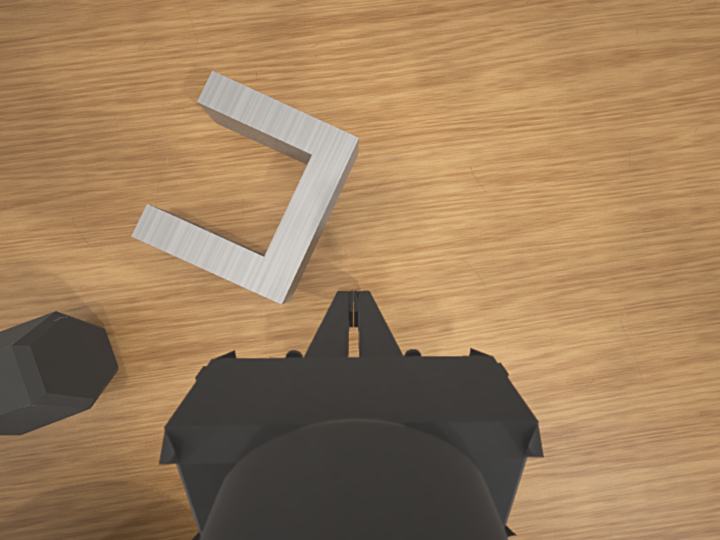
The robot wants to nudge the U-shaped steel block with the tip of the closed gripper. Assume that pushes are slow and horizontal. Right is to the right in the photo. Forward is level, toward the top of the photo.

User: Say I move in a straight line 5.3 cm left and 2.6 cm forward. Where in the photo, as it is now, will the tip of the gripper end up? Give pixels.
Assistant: [248, 246]

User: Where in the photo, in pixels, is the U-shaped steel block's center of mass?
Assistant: [267, 198]

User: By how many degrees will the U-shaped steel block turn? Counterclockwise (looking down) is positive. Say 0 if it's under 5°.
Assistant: -29

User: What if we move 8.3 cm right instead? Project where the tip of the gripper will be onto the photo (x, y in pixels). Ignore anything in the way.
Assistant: [517, 297]
